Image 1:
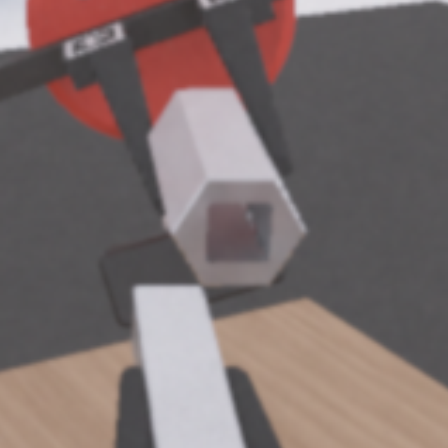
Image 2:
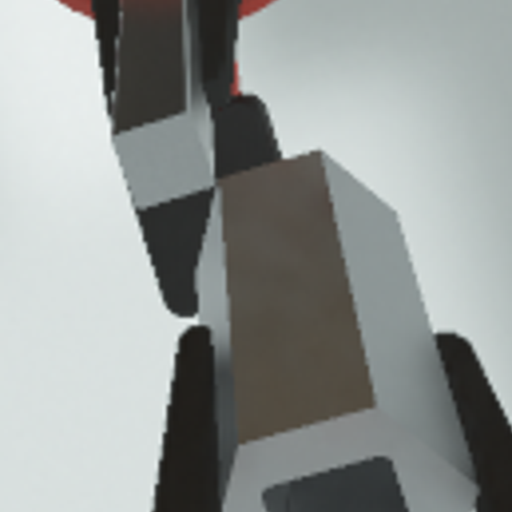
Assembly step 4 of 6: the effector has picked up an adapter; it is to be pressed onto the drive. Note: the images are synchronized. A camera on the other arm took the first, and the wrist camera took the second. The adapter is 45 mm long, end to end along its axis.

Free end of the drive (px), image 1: (167, 318)
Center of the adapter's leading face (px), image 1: (238, 233)
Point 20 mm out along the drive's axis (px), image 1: (155, 256)
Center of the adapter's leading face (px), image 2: (295, 240)
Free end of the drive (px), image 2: (163, 161)
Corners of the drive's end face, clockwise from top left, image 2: (108, 136), (190, 111), (217, 185), (137, 210)
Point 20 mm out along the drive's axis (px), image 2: (163, 244)
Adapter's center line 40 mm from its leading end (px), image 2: (335, 482)
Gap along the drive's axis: 21.1 mm
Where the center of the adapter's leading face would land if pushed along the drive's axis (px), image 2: (281, 153)
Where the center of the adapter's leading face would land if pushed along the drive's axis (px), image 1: (261, 296)
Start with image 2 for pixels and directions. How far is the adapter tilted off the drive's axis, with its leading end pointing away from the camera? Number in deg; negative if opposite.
0
